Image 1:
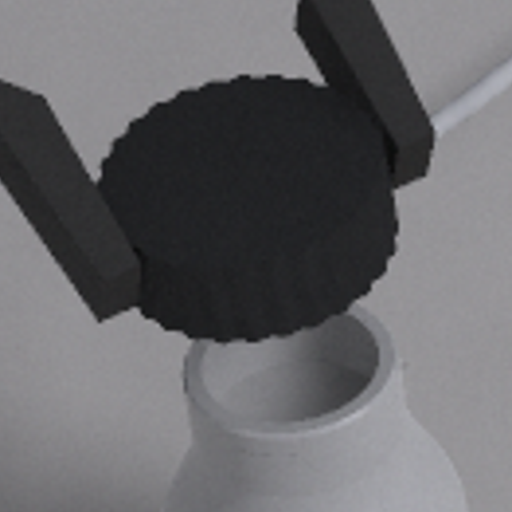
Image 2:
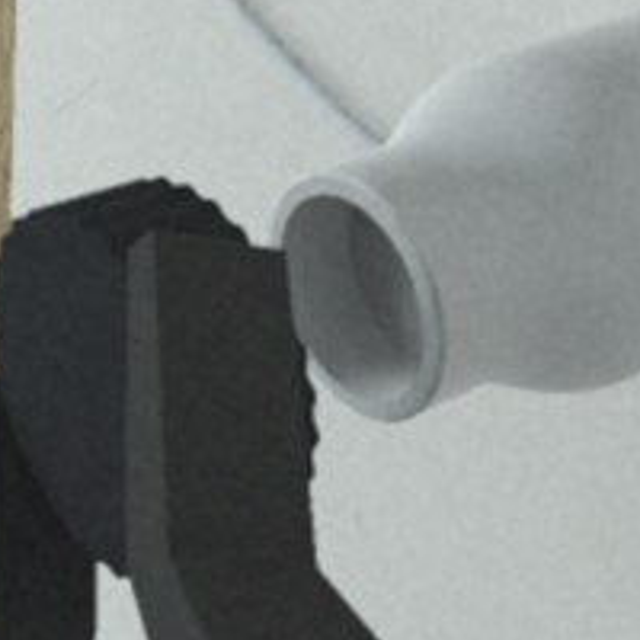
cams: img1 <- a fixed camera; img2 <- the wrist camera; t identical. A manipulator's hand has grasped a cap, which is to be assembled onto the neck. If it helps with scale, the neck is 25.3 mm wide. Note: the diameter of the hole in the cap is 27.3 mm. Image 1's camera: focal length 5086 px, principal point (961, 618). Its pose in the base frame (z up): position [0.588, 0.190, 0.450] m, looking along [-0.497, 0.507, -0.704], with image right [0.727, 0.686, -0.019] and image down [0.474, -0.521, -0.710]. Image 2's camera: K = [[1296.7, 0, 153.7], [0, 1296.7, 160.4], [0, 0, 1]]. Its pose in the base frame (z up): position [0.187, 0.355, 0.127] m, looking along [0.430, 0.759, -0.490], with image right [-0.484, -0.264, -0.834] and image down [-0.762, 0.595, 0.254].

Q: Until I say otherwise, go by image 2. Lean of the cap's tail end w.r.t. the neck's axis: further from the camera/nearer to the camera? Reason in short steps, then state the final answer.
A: If it were straight, the cap would be seen about 62° from end-on
It's seen about 59° from end-on
Its tail end leans 62 - 59 = 3° nearer to the camera, so its leading end points further from the camera
Final answer: nearer
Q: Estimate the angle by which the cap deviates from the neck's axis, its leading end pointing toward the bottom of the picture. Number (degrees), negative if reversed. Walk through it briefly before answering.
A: Leading end at (192, 356)
10 mm back along its center line: (97, 393)
If it were straight, that would be at (94, 395)
The difference has a component of 0.8 px toward the top of the picture
At about 12.09 px/mm, that's 0.8 / 12.09 = 0.1 mm
Its tail end leans asin(0.1 / 10) = 1° that way, so its leading end points toward the bottom of the picture
Final answer: 1
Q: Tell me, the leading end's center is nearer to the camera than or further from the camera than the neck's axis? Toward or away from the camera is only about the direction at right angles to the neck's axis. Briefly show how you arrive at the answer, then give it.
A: Image 2: leading end at (192, 356), neck at (347, 298)
Image 1: leading end at (257, 244), neck at (290, 362)
Let g be the gap along the axis, d the offset away from image 2's camera, and s the offset downward in image 2
s ≈ -0.3 mm
In image 2 it looks 14.4 mm out along the axis: 0.82 g + 0.58 d = 14.4
In image 1 it looks -1.7 mm across the axis (right is positive): 0.96 d - 0.28 s = -1.7
Solving: g = 18.9 mm, d = -1.9 mm
Final answer: nearer
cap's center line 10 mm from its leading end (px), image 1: (242, 178)
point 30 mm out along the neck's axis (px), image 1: (260, 162)
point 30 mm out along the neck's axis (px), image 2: (77, 406)
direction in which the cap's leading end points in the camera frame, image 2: [0.81, -0.23, 0.54]
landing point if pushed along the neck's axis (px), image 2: (356, 291)
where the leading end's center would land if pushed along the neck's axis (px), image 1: (276, 368)
